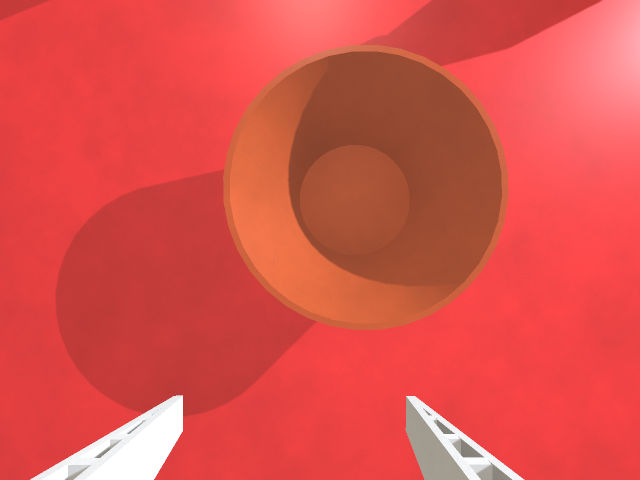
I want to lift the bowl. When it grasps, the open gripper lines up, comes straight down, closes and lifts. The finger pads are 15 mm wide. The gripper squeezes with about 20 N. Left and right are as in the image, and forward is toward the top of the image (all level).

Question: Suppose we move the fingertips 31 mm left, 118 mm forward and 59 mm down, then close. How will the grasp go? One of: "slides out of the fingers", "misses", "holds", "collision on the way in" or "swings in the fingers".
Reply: swings in the fingers
